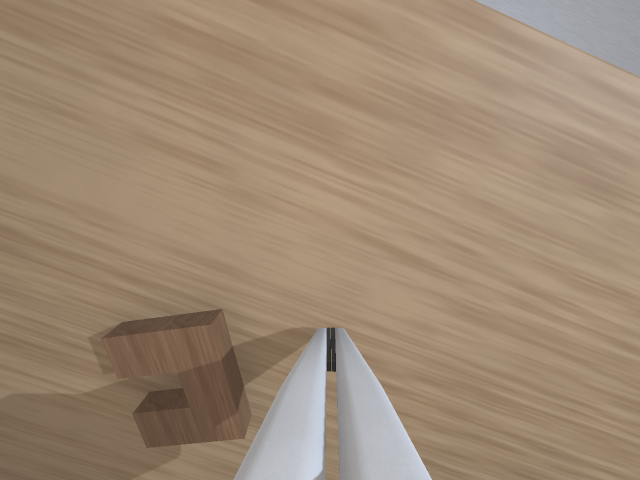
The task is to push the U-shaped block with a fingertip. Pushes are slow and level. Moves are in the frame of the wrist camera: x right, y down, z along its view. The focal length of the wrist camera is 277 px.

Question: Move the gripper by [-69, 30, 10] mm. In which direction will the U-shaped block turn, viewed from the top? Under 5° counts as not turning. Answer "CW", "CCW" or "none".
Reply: none

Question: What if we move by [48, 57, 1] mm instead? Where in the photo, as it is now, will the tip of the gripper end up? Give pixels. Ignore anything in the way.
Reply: [419, 438]
